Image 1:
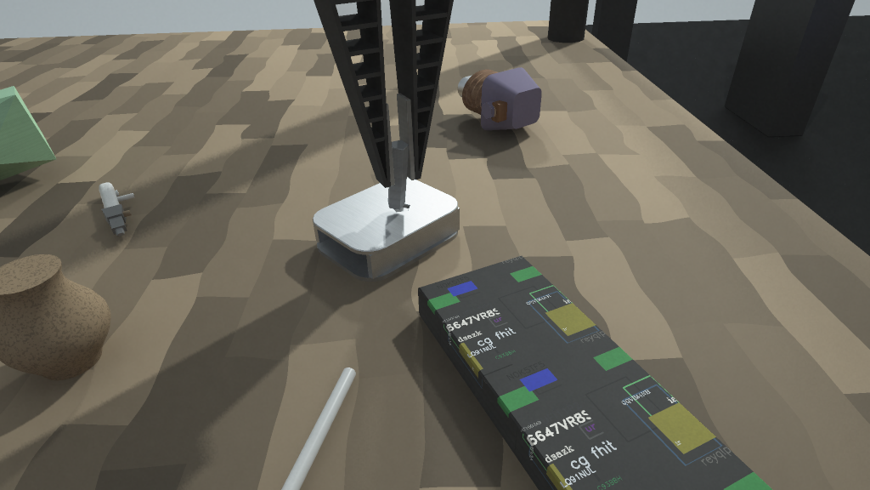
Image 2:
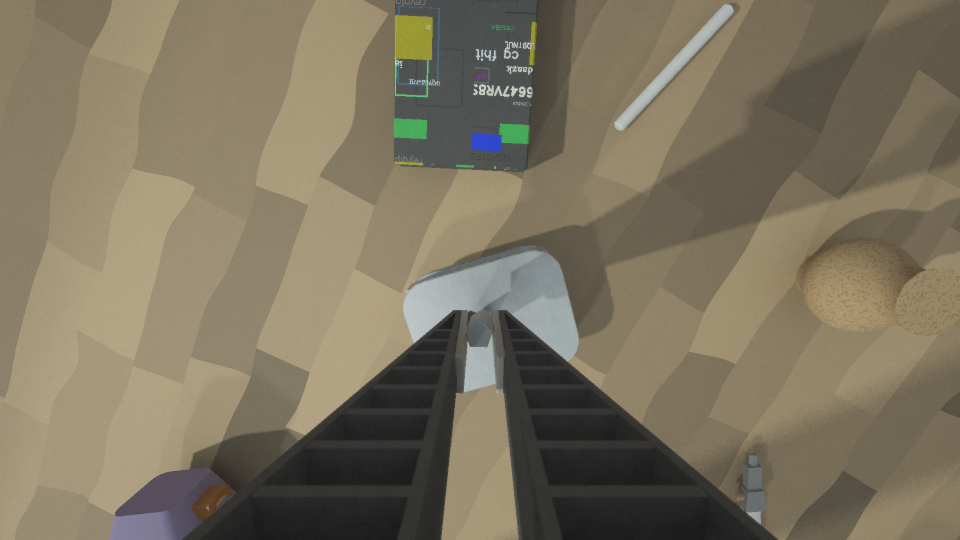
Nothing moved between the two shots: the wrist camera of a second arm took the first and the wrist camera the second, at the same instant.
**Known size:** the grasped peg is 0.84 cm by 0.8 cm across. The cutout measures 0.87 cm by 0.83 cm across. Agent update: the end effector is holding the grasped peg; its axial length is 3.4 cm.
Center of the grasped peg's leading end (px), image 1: [395, 204]
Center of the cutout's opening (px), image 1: [401, 207]
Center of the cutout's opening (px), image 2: [473, 321]
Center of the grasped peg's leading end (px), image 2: [482, 319]
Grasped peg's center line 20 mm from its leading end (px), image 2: [480, 327]
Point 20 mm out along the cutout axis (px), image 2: [472, 340]
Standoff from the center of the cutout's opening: 3 mm
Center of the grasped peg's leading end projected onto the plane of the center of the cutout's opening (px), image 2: [482, 316]
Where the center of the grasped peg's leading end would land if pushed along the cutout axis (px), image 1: [396, 210]
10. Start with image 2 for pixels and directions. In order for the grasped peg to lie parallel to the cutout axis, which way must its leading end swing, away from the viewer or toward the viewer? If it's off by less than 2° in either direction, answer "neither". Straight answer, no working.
Toward
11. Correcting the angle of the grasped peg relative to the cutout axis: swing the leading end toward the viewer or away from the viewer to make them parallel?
Toward
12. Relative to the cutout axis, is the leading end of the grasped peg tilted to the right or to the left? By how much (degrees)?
2° right
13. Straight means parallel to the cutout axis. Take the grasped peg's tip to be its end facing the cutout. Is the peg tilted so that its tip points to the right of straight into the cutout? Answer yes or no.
yes
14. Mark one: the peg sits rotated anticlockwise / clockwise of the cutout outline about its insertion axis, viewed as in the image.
clockwise
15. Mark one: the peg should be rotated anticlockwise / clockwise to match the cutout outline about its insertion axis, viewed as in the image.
anticlockwise
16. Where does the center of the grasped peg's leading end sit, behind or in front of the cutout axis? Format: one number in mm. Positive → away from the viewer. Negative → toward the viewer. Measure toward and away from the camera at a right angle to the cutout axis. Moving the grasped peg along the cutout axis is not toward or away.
-2
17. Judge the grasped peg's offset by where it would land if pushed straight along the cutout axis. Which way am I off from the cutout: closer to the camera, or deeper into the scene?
Closer to the camera.
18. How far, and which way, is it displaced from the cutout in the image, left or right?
3 mm right
